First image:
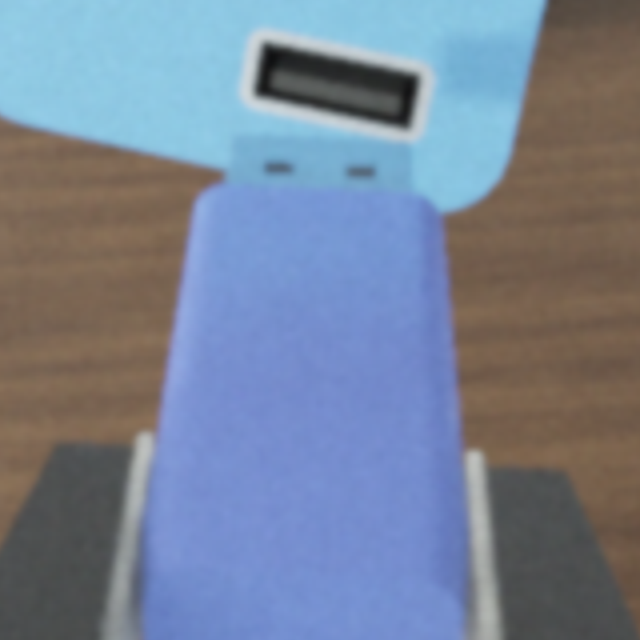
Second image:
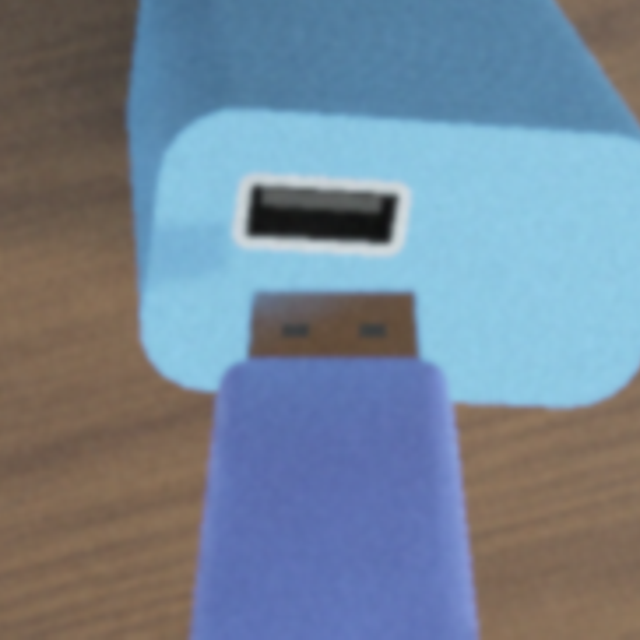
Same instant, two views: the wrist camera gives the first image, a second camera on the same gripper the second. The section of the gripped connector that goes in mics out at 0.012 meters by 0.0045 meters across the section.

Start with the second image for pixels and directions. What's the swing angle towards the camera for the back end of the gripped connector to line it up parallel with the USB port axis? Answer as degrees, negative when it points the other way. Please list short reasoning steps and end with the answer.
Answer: Tip at (334, 317)
30 mm back along its center line: (334, 589)
If it were straight, that would be at (404, 593)
The difference has a component of 20.9 px towards the camera
At about 14.82 px/mm, that's 20.9 / 14.82 = 1.4 mm
Its back end leans asin(1.4 / 30) = 3° that way, so its tip points away from the camera
So: -3
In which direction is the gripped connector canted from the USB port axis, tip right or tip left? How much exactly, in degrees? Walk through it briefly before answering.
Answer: Tip at (334, 317)
30 mm back along its center line: (334, 589)
If it were straight, that would be at (404, 593)
The difference has a component of 66.9 px left
At about 17.68 px/mm, that's 66.9 / 17.68 = 3.8 mm
Its back end leans asin(3.8 / 30) = 7° that way, so its tip points right
So: Right, 7°
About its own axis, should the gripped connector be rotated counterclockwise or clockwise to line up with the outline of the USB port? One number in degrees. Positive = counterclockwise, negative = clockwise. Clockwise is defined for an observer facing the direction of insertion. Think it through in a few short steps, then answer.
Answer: Across its tip, its midline runs from (251, 317) to (416, 317)
Matched to the USB port, that would run from (251, 307) to (416, 327)
So it's rolled about 8° counterclockwise
So: -8
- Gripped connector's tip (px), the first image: (320, 166)
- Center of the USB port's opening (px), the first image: (336, 85)
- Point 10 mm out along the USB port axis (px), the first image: (315, 135)
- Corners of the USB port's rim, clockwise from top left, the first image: (260, 38), (424, 73), (411, 132), (250, 97)
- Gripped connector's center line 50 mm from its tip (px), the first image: (302, 612)
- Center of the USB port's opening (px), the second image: (322, 214)
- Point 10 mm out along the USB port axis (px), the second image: (339, 277)
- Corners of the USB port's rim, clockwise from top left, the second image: (249, 182), (401, 192), (392, 246), (242, 237)
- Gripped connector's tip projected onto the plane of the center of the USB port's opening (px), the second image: (308, 216)
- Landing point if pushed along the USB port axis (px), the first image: (351, 86)
